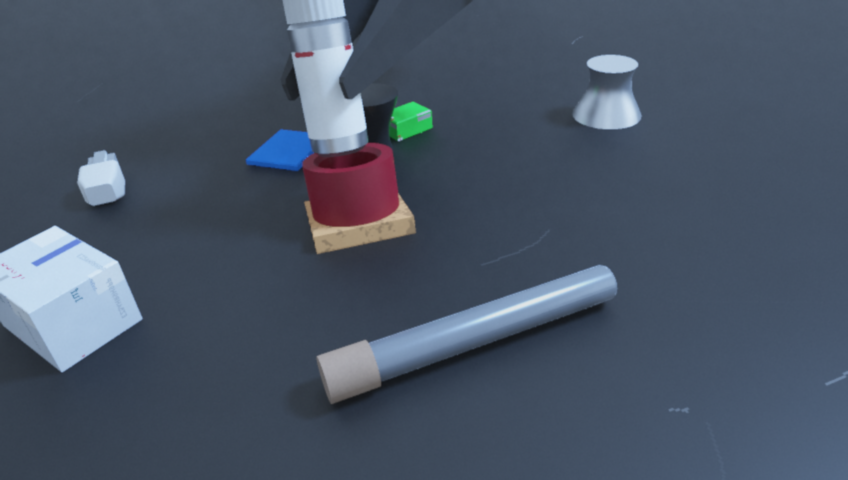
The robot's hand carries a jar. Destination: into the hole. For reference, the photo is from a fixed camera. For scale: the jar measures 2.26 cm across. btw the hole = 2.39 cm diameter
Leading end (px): x=340, y=150
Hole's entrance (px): x=347, y=156
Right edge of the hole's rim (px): x=376, y=152
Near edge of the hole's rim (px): x=349, y=166
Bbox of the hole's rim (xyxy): [317, 147, 376, 167]
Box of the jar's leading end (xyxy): [317, 144, 363, 157]
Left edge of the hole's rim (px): x=317, y=161
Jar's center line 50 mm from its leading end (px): x=316, y=18
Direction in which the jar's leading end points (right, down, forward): [0.13, 0.92, 0.37]
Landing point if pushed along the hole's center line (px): x=342, y=158
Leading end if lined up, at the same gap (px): x=346, y=148
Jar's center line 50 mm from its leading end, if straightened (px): x=318, y=18

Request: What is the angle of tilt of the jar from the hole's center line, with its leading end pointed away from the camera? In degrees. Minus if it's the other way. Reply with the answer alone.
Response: -4
